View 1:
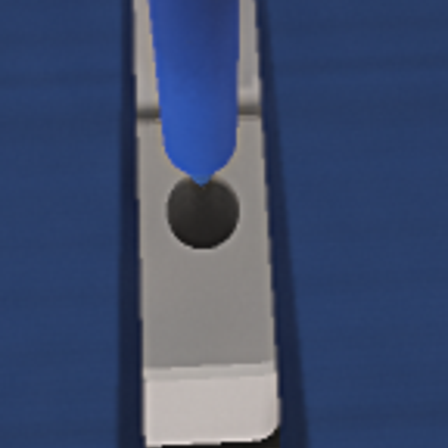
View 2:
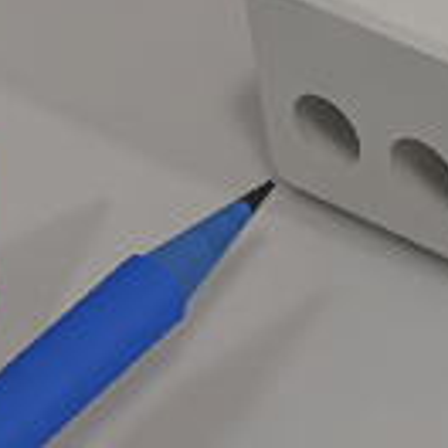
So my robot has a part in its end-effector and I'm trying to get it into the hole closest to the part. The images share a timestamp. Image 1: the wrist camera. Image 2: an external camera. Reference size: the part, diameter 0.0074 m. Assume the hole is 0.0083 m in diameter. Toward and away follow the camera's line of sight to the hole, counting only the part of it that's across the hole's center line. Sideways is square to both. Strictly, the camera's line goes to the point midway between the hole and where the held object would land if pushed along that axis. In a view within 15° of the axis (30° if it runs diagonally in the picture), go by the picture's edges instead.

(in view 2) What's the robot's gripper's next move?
It's lined up and straight, so guide it straight in.
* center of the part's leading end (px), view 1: [202, 185]
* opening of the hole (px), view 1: [203, 209]
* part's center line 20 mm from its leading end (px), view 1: [199, 125]
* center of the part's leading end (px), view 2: [271, 183]
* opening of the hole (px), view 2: [326, 130]
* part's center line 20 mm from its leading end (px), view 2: [127, 313]
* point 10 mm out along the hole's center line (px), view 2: [258, 191]
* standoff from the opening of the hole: 8.2 mm
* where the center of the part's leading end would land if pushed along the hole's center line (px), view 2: [326, 133]
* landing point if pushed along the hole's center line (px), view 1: [203, 206]
